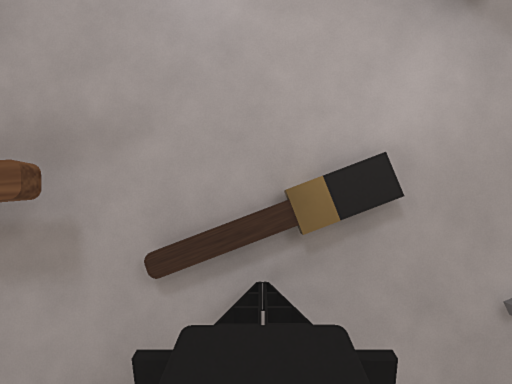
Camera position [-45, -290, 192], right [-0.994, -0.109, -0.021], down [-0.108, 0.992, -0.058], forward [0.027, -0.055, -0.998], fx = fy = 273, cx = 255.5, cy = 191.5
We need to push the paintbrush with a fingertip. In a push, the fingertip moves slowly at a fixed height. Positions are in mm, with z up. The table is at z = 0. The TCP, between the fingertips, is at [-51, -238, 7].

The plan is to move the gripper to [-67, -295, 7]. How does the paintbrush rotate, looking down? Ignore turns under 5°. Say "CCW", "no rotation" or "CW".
no rotation
